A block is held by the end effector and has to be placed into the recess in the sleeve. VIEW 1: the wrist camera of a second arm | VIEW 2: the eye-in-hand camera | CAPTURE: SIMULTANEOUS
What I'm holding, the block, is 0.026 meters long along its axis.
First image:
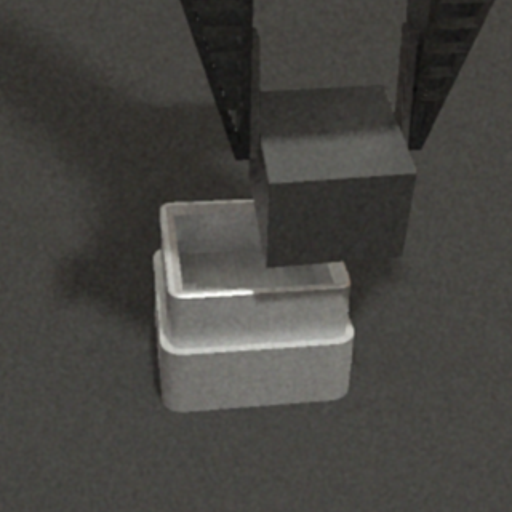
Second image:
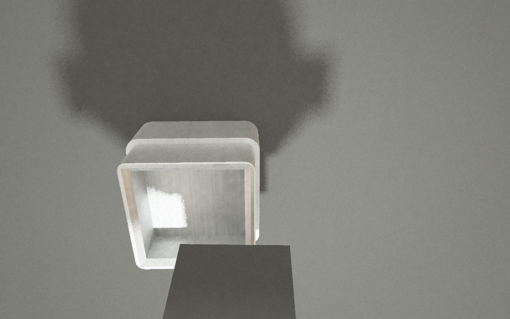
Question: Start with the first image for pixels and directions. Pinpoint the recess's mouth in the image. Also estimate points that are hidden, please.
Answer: (250, 242)
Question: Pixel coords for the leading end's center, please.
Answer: (322, 215)
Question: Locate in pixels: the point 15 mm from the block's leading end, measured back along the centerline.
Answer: (326, 168)
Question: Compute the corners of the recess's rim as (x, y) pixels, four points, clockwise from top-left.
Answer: (173, 208), (308, 203), (335, 278), (183, 287)
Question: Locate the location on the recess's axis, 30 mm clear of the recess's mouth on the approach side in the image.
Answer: (253, 135)
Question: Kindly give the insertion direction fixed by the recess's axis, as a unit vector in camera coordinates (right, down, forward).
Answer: [-0.05, 0.86, 0.50]
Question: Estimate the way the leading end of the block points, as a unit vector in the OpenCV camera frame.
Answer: [-0.05, 0.73, 0.68]
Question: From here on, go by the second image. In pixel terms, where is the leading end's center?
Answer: (236, 274)
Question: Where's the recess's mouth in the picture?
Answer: (191, 220)
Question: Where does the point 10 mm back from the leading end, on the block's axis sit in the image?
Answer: (234, 305)
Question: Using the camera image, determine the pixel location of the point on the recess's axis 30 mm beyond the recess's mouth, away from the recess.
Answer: (173, 291)
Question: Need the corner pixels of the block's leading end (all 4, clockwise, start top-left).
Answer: (180, 243), (289, 244), (283, 300), (192, 299)
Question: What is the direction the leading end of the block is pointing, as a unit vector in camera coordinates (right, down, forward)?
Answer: [0.01, -0.63, 0.78]
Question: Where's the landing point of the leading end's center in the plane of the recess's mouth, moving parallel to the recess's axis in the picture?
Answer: (237, 245)
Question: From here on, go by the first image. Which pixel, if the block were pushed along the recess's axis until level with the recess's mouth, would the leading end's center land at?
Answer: (318, 263)
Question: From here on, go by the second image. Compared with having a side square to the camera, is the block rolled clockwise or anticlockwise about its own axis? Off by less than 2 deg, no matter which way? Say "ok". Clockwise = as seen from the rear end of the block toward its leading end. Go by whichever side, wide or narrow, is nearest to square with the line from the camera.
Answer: Anticlockwise
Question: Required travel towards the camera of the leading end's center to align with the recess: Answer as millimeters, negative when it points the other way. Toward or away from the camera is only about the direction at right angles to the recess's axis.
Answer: 9
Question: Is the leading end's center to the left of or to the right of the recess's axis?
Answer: Right
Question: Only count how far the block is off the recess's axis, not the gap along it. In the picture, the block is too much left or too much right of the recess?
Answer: Too much right
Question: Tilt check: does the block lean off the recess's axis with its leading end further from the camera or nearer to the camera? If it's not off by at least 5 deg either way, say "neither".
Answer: Nearer
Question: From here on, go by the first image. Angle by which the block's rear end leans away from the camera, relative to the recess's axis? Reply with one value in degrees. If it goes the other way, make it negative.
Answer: -13
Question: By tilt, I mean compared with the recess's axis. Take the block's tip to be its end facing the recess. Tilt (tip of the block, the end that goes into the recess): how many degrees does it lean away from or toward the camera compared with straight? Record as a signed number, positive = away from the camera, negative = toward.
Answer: 13°
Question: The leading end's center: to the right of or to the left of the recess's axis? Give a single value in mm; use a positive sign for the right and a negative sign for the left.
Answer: 17
